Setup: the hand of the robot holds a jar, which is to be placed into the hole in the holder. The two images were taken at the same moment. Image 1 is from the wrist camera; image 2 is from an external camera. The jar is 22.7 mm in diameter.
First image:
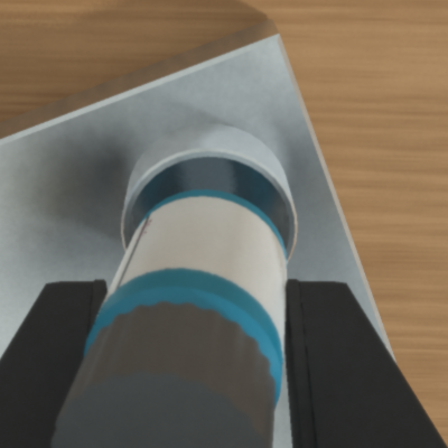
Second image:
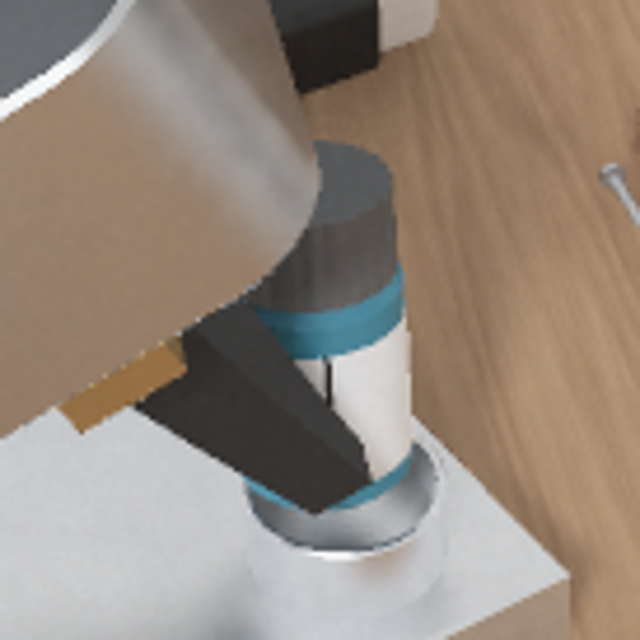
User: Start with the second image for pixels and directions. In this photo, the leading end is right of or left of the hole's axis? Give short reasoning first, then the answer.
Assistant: Leading end at (326, 468), hole at (344, 482)
Gap along the axis ≈ 2.9 mm
Pushed straight in, it lands at (327, 484)
Its miss has a component of 17.7 px left
Scale that way ≈ 7.74 px/mm
Offset = 17.7 / 7.74 = 2.3 mm
=> left

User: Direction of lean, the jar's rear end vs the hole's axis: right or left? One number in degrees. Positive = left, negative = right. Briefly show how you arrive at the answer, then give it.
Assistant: Leading end at (326, 468)
30 mm back along its center line: (311, 269)
If it were straight, that would be at (318, 287)
The difference has a component of 5.5 px left
At about 8.1 px/mm, that's 5.5 / 8.1 = 0.7 mm
Its rear end leans asin(0.7 / 30) = 1° that way, so its leading end points right
=> 1

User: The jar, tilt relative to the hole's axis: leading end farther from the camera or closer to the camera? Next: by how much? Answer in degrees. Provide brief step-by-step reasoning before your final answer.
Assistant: If it were straight, the jar would be seen about 47° from end-on
It's seen about 54° from end-on
Its rear end leans 54 - 47 = 7° farther from the camera, so its leading end points closer to the camera
=> 7 degrees closer

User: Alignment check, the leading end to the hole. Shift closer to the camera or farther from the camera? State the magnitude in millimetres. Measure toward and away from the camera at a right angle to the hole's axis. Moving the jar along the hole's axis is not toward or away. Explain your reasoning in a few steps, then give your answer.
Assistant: The second image: leading end at (326, 468), hole at (344, 482)
The first image: leading end at (209, 254), hole at (209, 231)
Let g be the gap along the axis, d the offset away from the second image's camera, and s the offset to the right in the second image
s ≈ -2.3 mm
In the second image it looks 1.8 mm out along the axis: 0.73 g + 0.69 d = 1.8
In the first image it looks -0.1 mm across the axis (right is positive): -0.98 d + 0.2 s = -0.1
Solving: g = 2.8 mm, d = -0.4 mm
=> 0.4 mm farther
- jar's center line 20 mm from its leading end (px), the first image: (191, 332)
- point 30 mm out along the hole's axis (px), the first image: (213, 351)
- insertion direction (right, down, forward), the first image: [0.01, -0.35, 0.94]
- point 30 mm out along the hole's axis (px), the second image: (337, 303)
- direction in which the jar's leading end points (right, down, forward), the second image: [0.07, 0.90, 0.43]
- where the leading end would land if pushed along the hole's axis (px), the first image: (209, 245)
